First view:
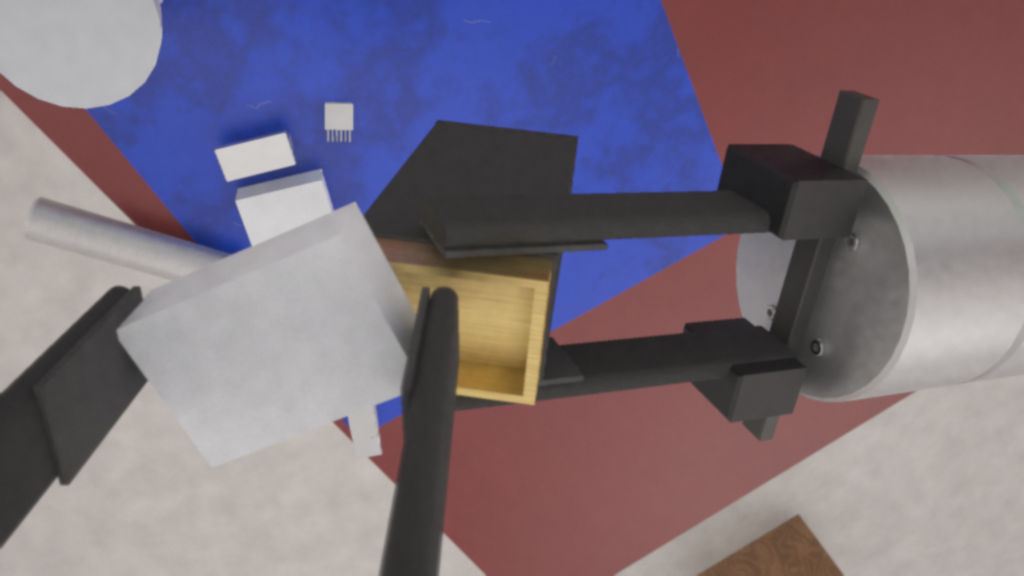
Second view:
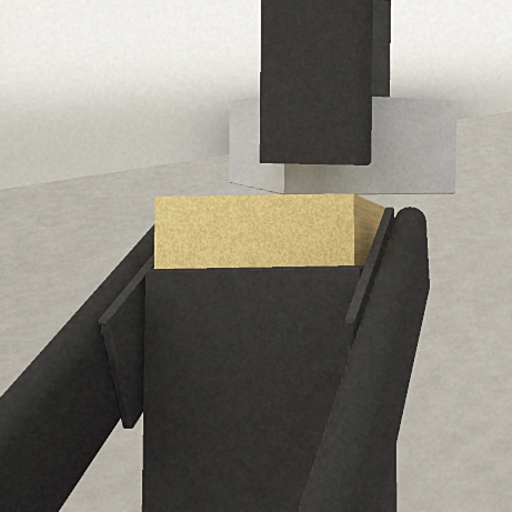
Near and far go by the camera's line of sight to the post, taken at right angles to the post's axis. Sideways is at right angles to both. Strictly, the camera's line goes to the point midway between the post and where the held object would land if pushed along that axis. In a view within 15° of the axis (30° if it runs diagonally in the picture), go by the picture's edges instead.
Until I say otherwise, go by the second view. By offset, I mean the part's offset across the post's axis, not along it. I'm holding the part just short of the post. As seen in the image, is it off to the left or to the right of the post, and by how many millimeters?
To the right, 9.4 mm

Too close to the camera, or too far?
Too far.

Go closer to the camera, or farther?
Closer.

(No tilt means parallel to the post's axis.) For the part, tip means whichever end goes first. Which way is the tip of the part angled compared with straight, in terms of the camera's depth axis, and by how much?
Away from the camera, 8°

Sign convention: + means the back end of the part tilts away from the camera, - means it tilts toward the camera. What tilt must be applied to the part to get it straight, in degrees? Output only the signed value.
+8

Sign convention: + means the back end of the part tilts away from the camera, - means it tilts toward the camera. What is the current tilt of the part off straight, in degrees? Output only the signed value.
-8
